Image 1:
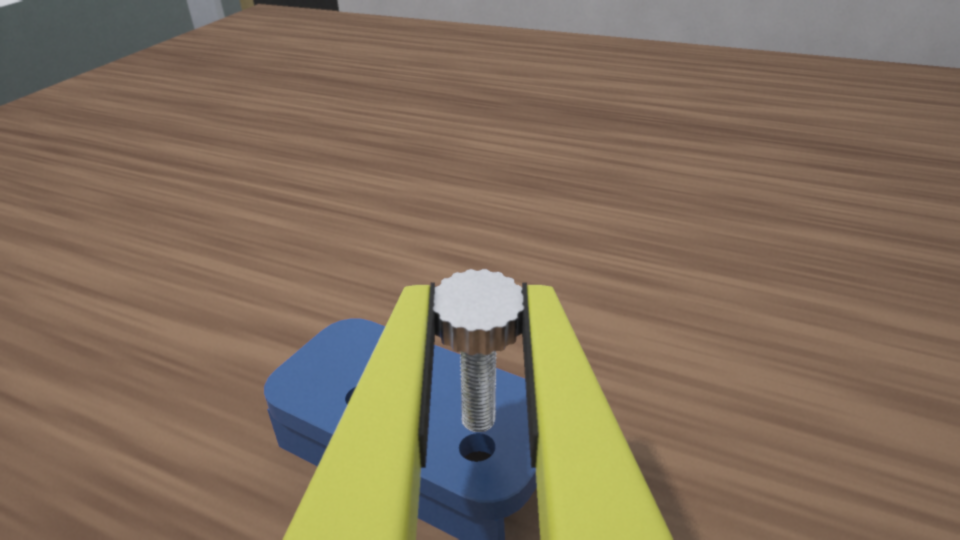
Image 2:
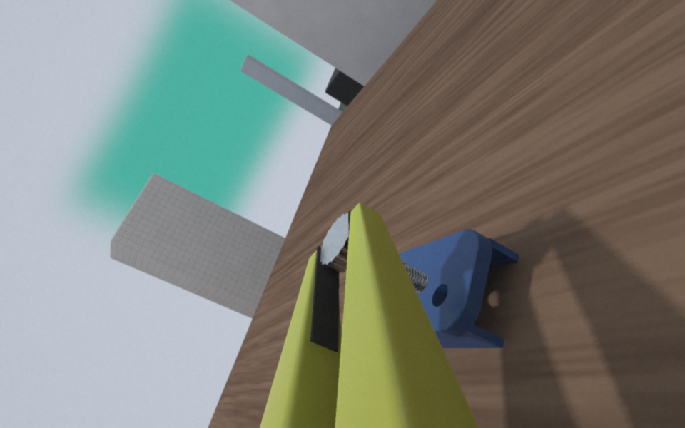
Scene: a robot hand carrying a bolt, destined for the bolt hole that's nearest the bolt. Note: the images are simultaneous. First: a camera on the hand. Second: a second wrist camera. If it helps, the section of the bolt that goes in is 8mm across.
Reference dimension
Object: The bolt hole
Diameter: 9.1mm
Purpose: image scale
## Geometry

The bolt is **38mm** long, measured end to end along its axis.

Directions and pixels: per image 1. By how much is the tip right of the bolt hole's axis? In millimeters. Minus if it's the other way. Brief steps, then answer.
Tip at (478, 420), bolt hole at (477, 447)
Gap along the axis ≈ 9.1 mm
Pushed straight in, it lands at (480, 446)
Its miss has a component of 3.5 px right
Scale that way ≈ 4.09 px/mm
Offset = 3.5 / 4.09 = 0.9 mm
Answer: +0.9

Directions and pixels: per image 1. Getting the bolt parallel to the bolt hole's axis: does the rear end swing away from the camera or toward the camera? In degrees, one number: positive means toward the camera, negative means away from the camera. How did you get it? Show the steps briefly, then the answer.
Tip at (478, 420)
30 mm back along its center line: (478, 327)
If it were straight, that would be at (470, 322)
The difference has a component of 6.0 px toward the camera
At about 2.99 px/mm, that's 6.0 / 2.99 = 2.0 mm
Its rear end leans asin(2.0 / 30) = 4° that way, so its tip points away from the camera
Answer: -4

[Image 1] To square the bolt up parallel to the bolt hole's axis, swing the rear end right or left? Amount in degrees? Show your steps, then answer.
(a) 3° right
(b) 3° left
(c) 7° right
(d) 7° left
Tip at (478, 420)
30 mm back along its center line: (478, 327)
If it were straight, that would be at (470, 322)
The difference has a component of 7.1 px right
At about 4.71 px/mm, that's 7.1 / 4.71 = 1.5 mm
Its rear end leans asin(1.5 / 30) = 3° that way, so its tip points left
Answer: b
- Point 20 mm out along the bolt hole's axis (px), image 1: (472, 387)
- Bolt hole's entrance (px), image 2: (439, 295)
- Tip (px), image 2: (421, 283)
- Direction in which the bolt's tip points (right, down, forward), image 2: [0.82, 0.45, 0.36]
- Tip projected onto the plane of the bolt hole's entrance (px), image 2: (441, 293)
